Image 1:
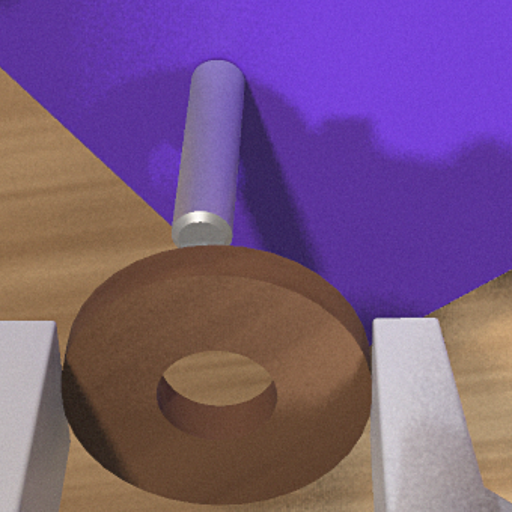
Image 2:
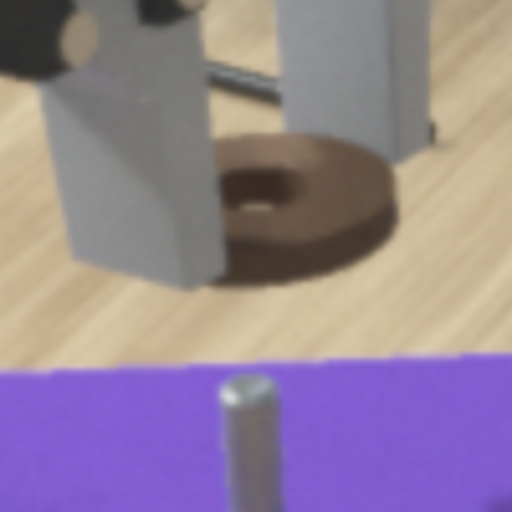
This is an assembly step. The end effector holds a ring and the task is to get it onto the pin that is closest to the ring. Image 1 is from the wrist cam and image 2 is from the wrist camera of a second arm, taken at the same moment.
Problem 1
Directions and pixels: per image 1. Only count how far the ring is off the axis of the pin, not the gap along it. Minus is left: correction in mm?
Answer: -2.8 mm

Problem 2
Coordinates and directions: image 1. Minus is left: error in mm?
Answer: 2.8 mm

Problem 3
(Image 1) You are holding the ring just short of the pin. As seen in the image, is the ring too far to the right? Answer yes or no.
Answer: Yes

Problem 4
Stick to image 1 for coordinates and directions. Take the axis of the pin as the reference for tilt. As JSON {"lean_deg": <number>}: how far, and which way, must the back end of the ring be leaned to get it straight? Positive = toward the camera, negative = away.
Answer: {"lean_deg": -3}

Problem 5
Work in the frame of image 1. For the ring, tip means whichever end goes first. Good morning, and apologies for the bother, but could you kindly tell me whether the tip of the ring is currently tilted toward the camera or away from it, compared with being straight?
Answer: Away
